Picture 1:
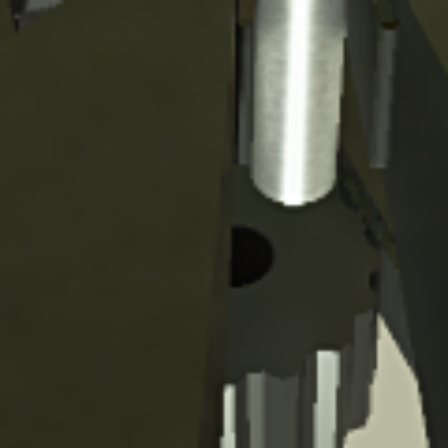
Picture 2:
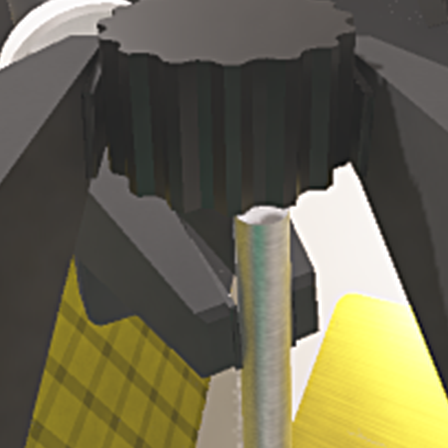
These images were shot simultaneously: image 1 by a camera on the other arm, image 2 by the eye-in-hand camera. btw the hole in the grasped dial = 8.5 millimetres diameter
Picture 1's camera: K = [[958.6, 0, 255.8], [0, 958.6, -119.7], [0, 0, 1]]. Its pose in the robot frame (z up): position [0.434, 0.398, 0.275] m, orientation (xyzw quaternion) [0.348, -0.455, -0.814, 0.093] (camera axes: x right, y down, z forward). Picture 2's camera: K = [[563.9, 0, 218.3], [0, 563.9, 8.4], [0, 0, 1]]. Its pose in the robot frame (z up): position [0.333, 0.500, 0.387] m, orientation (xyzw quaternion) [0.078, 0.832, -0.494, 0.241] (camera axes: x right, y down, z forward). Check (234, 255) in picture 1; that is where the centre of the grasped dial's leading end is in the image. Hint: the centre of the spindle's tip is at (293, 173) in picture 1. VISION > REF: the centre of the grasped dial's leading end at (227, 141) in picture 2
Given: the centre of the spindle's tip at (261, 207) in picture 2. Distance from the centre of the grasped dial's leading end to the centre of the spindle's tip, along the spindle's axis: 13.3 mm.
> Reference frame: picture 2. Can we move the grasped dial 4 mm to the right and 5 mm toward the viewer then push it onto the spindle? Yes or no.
No. That move goes the wrong way. Shift the grasped dial 4 mm to the right and 5 mm away from the viewer. Then guide it straight on.
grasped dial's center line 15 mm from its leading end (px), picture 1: (236, 355)
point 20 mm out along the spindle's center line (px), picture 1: (287, 321)
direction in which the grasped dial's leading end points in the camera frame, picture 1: [-0.01, -0.91, -0.41]
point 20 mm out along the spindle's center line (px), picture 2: (257, 79)
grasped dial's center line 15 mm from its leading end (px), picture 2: (225, 33)
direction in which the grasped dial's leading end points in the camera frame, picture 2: [0.02, 0.96, 0.28]
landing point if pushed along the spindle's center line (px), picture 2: (231, 228)
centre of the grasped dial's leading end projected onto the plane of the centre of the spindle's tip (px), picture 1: (235, 155)
